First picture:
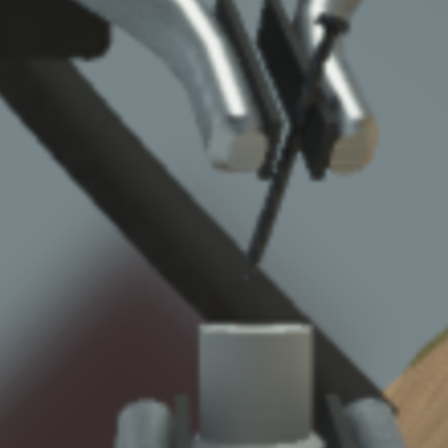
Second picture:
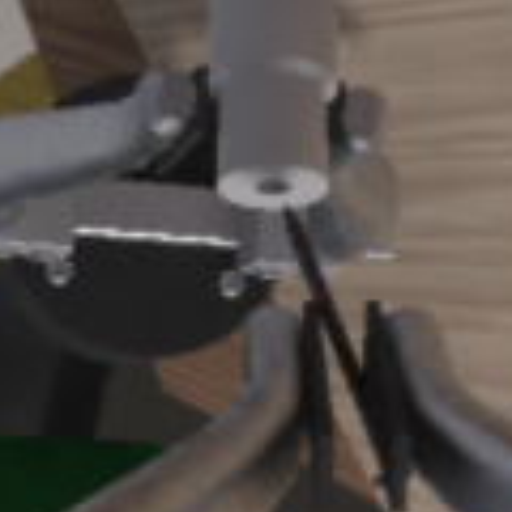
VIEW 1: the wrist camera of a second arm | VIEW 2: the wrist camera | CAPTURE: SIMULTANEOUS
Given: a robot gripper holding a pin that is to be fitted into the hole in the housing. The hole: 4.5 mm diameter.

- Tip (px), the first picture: (246, 280)
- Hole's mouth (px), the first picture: (255, 328)
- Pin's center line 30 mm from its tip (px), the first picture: (323, 52)
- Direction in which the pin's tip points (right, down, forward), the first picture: [-0.32, 0.95, 0.02]
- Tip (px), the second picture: (284, 202)
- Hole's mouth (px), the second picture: (273, 187)
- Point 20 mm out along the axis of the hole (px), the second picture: (273, 345)
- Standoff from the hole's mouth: 5 mm
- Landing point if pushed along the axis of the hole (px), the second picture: (284, 161)
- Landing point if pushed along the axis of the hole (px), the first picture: (246, 323)
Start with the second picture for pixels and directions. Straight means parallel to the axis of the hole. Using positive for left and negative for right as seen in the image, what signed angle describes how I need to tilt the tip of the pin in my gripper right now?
-20°
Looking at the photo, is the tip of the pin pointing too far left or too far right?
It's pointing too far left.
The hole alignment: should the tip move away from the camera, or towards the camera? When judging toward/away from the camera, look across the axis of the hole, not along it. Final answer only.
Away
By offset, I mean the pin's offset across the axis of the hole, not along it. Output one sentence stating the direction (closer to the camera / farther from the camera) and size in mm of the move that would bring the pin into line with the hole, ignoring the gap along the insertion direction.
Move it 8 mm farther from the camera.
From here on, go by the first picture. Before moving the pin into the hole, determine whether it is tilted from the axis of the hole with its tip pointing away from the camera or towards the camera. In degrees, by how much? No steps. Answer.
Towards, 6 deg
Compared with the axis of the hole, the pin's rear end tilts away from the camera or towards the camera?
Away
